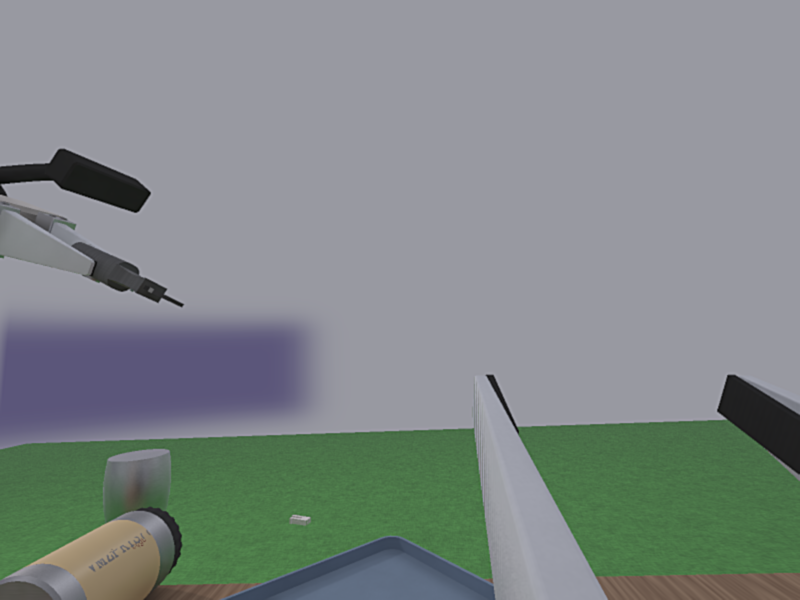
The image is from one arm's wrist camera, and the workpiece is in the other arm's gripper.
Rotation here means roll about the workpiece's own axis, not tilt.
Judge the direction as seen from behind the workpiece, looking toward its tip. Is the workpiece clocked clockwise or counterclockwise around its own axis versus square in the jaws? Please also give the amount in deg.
counterclockwise, 16 degrees

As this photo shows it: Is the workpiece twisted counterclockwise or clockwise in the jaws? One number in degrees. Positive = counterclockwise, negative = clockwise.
-16

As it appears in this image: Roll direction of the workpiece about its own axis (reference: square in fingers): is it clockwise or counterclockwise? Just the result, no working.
clockwise
